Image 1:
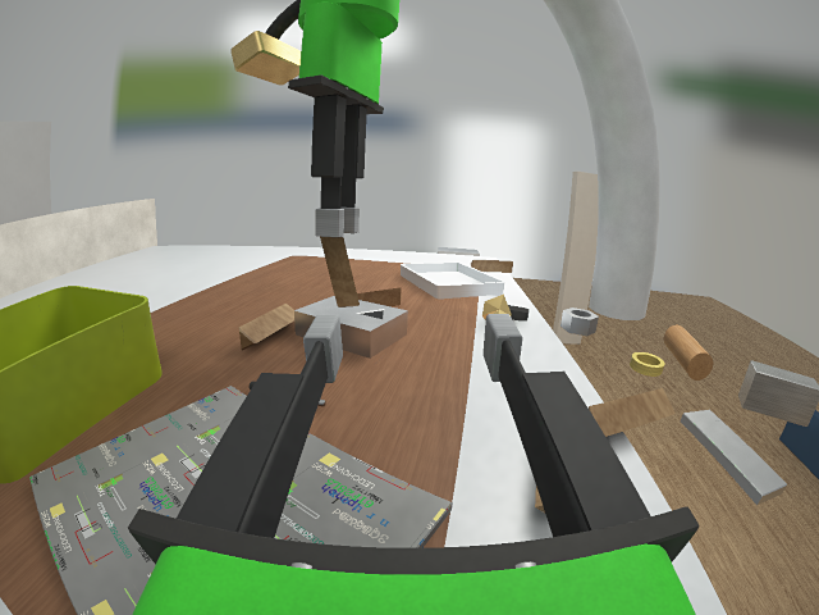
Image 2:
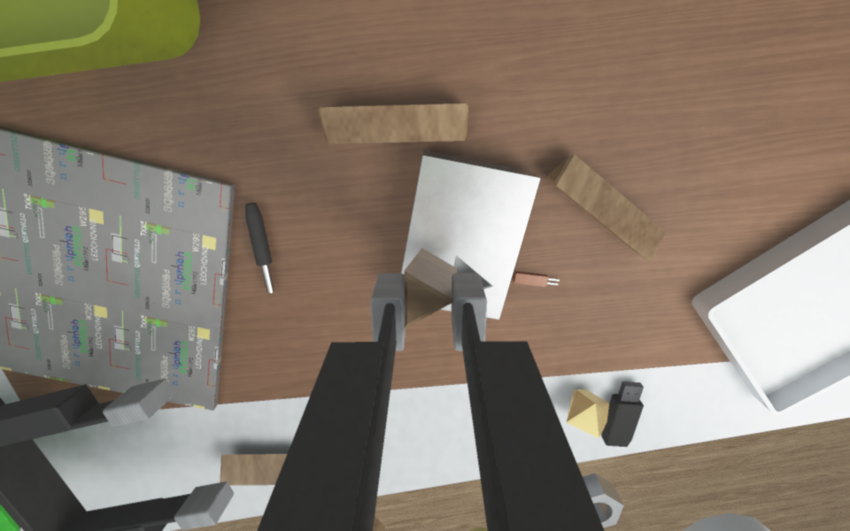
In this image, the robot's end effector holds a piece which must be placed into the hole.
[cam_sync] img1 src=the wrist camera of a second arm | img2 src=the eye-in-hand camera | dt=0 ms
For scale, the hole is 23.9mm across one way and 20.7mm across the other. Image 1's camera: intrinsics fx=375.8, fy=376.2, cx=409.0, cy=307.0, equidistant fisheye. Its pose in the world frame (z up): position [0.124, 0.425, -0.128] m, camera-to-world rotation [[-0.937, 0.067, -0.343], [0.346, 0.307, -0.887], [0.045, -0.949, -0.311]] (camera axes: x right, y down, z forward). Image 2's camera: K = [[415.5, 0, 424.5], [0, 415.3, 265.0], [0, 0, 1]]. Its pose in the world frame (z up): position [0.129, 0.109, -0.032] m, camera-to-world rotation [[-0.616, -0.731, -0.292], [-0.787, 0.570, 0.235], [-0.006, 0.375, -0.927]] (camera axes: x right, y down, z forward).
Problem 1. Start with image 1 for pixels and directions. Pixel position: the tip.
[352, 304]
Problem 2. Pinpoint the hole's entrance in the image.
[374, 313]
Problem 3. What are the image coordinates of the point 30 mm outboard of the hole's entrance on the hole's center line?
[375, 277]
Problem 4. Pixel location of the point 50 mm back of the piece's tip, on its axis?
[336, 241]
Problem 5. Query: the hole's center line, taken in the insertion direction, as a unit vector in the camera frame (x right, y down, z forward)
[-0.05, 0.95, 0.31]
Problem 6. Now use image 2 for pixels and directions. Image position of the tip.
[433, 267]
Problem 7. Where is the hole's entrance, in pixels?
[465, 281]
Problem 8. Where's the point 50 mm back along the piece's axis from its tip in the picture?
[425, 289]
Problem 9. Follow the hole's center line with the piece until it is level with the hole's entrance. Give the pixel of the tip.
[433, 259]
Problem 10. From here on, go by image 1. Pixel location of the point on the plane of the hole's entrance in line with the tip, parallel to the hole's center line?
[352, 317]
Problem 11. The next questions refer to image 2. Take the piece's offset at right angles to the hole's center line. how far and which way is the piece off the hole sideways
14.7 mm left
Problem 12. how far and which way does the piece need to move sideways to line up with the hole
14.7 mm right
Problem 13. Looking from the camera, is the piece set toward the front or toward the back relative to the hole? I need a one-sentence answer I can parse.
It is set toward the front.
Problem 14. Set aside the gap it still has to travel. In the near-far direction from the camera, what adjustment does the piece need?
Move it farther from the camera.
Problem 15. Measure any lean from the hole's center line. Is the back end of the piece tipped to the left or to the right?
left
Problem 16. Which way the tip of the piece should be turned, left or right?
It should be turned to the left.
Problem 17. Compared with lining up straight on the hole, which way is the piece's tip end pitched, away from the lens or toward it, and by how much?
Away from the lens, 14°
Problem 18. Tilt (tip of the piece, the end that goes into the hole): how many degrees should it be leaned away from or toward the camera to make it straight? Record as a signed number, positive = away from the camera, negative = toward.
-14°
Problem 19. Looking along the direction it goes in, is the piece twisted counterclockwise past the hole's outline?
Yes.
